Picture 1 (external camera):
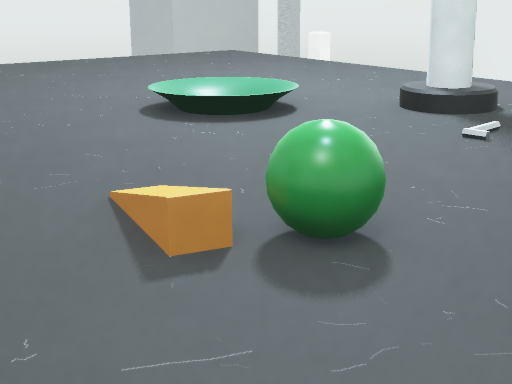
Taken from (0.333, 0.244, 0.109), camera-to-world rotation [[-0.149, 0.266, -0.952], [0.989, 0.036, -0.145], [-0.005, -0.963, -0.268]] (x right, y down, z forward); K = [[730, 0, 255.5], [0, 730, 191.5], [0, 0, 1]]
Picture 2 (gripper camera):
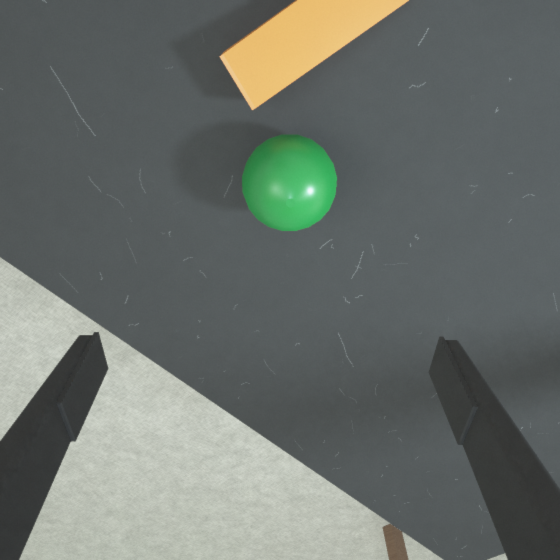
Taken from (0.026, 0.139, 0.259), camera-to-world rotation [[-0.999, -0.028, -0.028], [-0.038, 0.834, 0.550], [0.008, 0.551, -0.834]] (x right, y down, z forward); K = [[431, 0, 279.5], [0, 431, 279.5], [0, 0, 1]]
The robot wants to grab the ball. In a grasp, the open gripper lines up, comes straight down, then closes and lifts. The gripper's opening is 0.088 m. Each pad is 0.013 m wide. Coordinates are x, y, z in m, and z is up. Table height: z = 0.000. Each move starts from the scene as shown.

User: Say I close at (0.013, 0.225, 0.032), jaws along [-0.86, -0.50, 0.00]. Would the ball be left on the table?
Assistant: No

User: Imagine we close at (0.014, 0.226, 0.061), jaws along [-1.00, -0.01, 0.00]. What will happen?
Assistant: The fingers miss it, and close on air.

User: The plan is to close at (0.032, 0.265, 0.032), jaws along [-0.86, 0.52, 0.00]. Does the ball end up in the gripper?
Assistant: No

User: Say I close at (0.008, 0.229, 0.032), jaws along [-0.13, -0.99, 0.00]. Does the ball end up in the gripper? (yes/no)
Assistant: yes

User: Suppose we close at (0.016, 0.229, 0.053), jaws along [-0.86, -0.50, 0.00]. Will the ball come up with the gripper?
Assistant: No.
